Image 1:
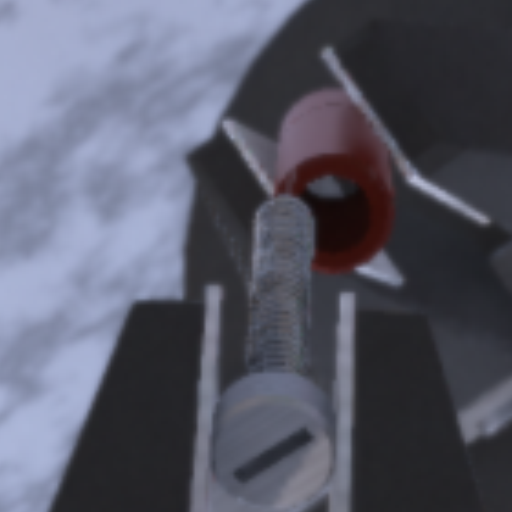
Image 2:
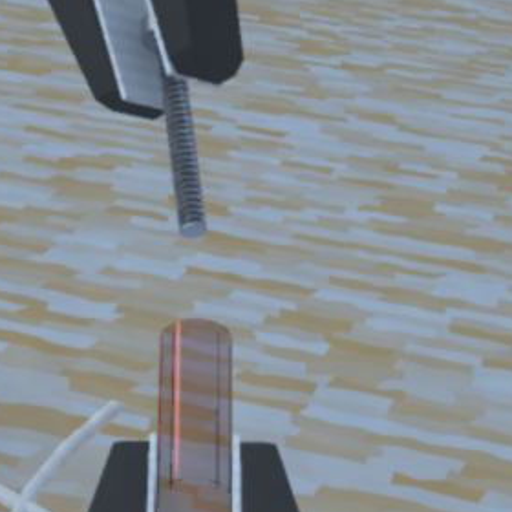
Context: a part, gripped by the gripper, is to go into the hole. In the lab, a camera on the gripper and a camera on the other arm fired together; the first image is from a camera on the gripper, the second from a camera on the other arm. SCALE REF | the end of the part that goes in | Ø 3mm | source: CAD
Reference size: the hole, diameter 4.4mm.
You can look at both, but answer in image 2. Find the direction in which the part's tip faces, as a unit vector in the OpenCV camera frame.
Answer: [0.11, 0.94, -0.33]
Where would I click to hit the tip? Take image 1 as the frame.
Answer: (284, 220)
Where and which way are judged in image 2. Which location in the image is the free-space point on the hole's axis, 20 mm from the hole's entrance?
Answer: (197, 173)
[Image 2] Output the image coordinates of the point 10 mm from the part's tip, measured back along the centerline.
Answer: (182, 147)
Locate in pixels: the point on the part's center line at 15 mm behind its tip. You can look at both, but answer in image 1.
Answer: (278, 347)
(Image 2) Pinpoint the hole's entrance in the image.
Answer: (195, 335)
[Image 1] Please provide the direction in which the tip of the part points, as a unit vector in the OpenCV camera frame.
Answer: [0.02, -0.43, 0.90]
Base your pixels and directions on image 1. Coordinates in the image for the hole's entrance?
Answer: (332, 214)
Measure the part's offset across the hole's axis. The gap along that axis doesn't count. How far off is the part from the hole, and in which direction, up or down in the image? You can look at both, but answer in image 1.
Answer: 3 mm up
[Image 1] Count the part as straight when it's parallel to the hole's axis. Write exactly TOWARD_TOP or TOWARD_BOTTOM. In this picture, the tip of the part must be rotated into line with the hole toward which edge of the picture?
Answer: TOWARD_BOTTOM
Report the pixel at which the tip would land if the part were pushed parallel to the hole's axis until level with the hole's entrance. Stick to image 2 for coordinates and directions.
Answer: (191, 356)
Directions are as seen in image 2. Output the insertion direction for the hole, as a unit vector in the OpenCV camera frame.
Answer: [-0.01, 0.88, -0.48]
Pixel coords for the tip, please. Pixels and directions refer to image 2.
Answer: (193, 232)
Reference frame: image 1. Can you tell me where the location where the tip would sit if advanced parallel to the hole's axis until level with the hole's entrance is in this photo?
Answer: (289, 167)
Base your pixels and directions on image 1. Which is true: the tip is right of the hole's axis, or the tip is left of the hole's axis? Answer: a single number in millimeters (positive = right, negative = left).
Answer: -2
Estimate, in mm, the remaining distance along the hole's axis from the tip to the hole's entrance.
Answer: 15 mm
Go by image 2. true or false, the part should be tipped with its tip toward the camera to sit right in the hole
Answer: true
